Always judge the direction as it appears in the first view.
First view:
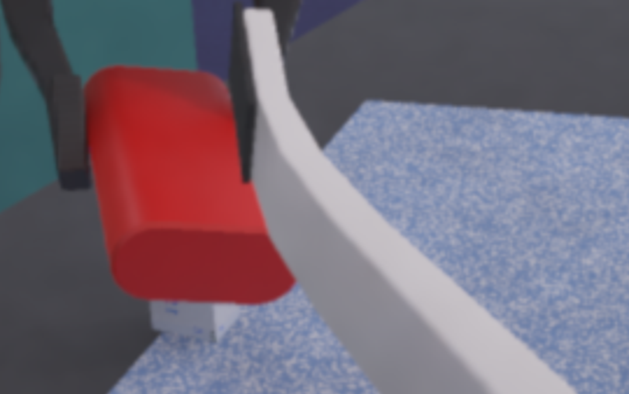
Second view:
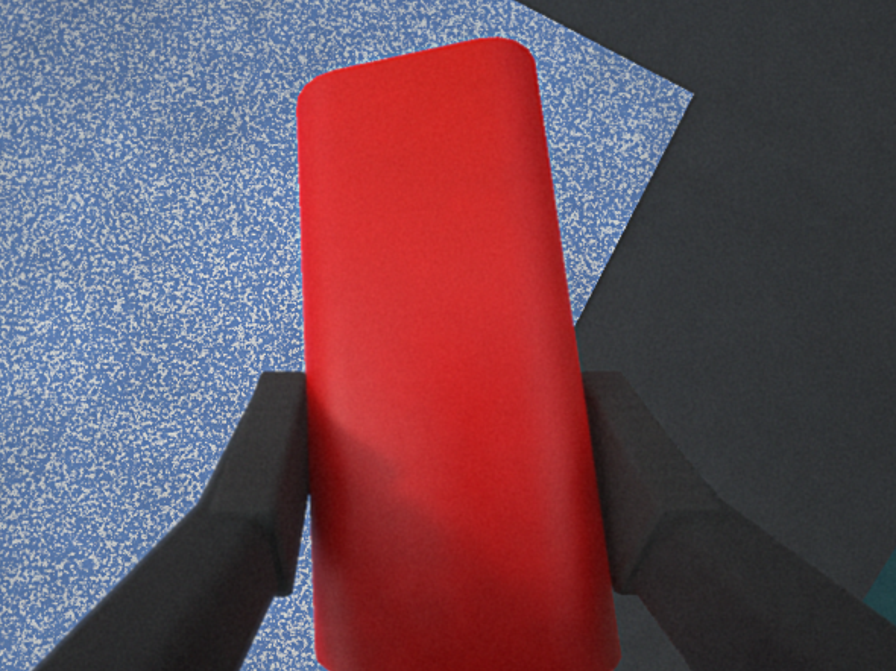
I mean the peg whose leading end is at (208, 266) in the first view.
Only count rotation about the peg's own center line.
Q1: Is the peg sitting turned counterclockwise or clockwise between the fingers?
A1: Clockwise
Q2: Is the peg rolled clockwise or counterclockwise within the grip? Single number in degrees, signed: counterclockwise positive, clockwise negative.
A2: -12
